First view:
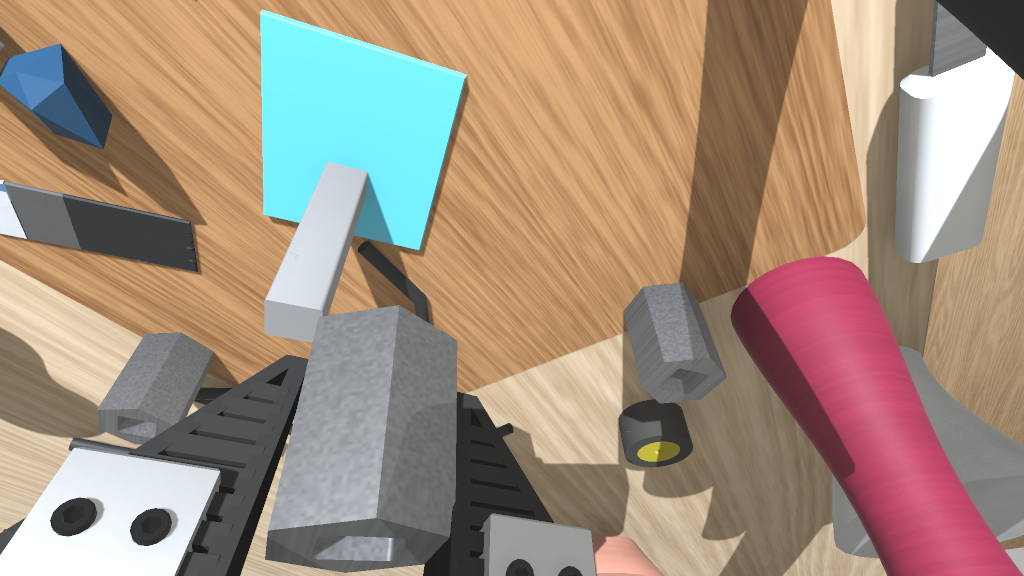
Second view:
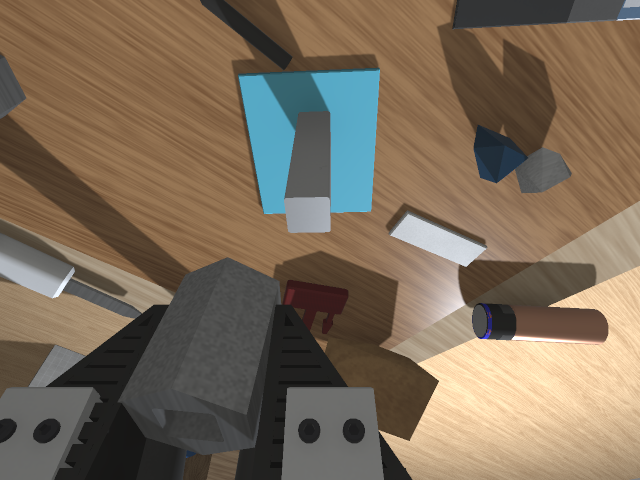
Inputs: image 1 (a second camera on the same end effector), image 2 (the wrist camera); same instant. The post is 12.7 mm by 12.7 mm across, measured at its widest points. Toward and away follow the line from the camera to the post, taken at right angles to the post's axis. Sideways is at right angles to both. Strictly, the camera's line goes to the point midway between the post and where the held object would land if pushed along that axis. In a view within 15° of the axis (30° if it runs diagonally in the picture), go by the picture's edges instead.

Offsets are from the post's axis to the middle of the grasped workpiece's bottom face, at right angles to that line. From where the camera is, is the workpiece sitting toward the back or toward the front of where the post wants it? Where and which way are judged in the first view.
front
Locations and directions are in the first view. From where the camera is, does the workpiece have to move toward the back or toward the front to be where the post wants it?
back
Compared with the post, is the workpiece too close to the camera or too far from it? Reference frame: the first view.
Too close
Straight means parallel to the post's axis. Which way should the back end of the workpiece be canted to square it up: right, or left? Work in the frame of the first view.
It should be canted left.
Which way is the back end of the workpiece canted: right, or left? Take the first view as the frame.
It's canted right.
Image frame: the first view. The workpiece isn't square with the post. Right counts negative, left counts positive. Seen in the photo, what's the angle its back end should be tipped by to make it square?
4°
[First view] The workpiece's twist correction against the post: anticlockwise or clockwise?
The twist correction is anticlockwise.
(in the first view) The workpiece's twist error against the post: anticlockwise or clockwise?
The twist error is clockwise.
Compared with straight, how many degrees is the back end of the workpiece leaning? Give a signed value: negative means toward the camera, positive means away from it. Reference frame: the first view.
+3°
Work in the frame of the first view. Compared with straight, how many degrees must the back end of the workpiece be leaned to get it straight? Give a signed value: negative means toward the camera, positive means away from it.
-3°
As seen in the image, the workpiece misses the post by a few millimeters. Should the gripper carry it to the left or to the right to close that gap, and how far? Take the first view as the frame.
To the left, 20 mm
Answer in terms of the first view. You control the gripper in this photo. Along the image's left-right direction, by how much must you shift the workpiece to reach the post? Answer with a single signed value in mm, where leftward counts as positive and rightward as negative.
+20 mm
